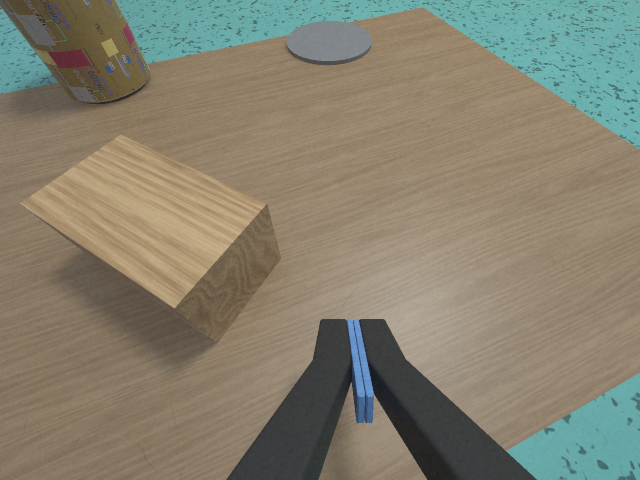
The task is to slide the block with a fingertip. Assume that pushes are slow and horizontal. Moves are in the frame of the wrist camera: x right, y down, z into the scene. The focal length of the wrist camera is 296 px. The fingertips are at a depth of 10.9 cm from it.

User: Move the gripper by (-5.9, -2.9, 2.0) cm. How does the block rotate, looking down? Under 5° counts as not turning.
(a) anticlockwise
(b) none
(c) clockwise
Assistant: b

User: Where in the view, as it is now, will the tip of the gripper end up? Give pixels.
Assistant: (212, 250)

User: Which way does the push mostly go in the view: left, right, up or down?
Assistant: left

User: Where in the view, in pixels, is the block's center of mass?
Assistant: (166, 234)

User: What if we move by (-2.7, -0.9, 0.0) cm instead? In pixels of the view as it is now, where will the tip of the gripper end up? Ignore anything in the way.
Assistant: (279, 305)

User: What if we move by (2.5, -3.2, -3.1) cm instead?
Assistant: (460, 245)

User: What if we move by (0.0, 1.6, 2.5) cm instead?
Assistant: (346, 348)

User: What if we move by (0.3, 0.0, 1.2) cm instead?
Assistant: (356, 320)
